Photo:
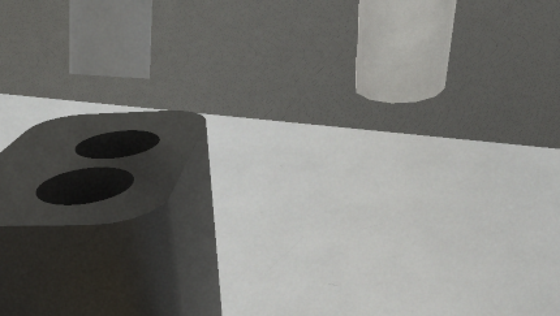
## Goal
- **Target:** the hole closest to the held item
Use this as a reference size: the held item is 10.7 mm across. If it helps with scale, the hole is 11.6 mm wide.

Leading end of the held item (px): (110, 76)
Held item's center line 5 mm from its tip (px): (110, 36)
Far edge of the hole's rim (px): (115, 131)
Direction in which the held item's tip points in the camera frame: [-0.06, 0.94, 0.33]
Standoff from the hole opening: 7.9 mm
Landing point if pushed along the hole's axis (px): (119, 133)
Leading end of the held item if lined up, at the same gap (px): (108, 84)
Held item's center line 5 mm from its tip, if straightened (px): (104, 36)

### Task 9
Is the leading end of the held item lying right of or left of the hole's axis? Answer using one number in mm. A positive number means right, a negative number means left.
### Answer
0.4

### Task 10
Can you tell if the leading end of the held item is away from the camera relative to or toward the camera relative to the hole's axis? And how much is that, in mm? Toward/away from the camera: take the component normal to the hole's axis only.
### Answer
Away, 4.7 mm

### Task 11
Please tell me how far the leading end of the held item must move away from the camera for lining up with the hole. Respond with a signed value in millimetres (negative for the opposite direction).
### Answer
-4.7

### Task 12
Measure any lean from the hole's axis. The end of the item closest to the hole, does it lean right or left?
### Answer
It leans left.

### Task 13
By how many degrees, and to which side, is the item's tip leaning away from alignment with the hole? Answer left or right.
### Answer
10 degrees, left

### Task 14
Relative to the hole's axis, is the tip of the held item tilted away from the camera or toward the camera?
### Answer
Toward
